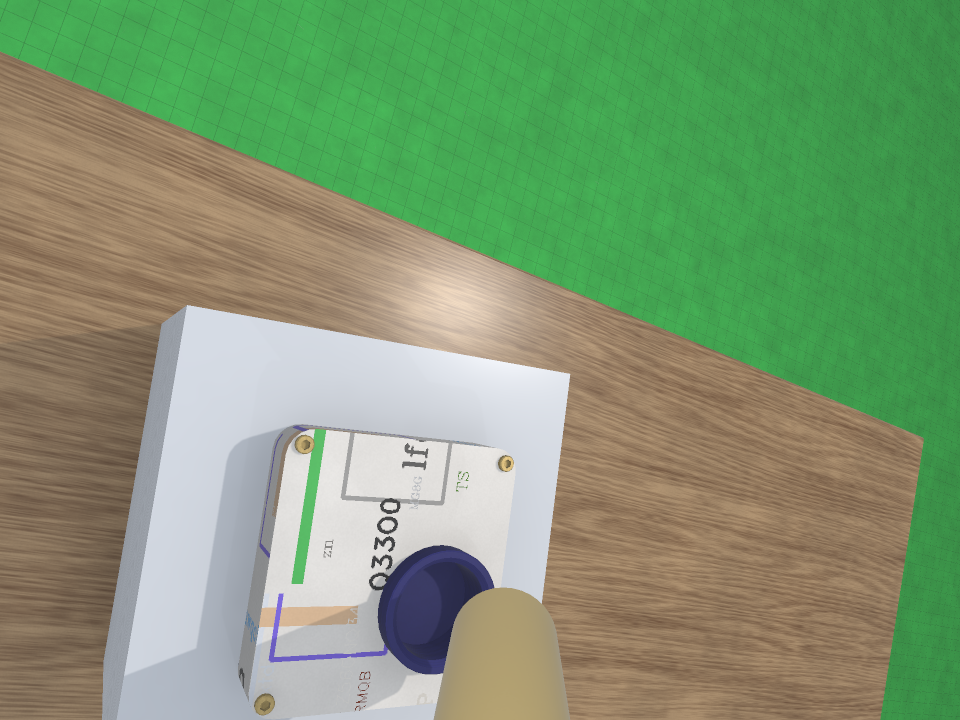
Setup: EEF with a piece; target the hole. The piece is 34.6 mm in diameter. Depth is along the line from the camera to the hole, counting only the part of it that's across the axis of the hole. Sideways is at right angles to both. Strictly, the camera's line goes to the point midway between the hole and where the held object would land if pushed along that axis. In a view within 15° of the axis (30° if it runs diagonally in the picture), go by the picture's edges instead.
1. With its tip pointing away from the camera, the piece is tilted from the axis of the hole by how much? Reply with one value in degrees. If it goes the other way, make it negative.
24
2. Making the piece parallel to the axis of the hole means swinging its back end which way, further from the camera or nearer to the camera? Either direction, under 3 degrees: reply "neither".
Further
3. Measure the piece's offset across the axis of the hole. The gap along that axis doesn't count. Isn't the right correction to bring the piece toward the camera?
Yes
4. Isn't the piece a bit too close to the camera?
No
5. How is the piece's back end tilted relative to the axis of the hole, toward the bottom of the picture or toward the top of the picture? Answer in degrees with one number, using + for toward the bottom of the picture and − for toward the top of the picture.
21
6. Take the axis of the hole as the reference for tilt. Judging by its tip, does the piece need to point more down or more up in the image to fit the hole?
down
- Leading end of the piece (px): x=504, y=639
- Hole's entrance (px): x=443, y=612
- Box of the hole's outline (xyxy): [398, 563, 486, 661]
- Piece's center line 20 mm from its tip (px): x=503, y=669
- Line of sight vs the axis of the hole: 32 degrees
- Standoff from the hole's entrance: 28.8 mm
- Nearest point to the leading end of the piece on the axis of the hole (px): x=482, y=641
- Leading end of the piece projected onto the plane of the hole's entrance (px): x=463, y=611
